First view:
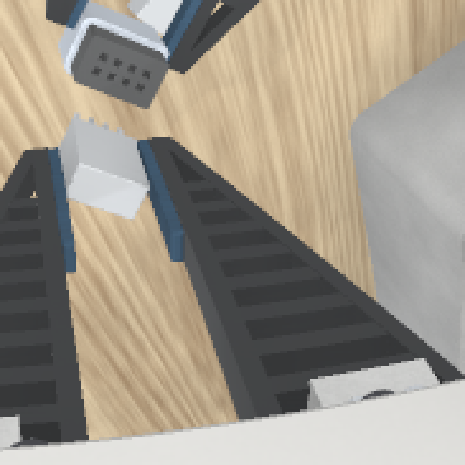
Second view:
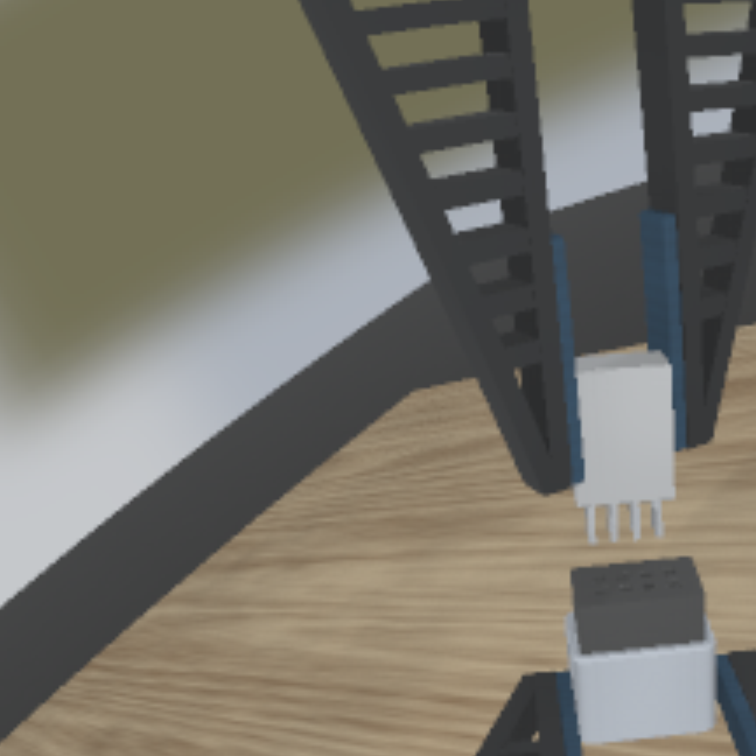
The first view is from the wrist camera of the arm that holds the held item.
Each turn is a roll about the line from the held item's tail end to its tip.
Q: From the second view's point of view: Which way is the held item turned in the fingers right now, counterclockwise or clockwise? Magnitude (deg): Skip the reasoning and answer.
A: 26° clockwise
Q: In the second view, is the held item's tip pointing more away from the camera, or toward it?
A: away
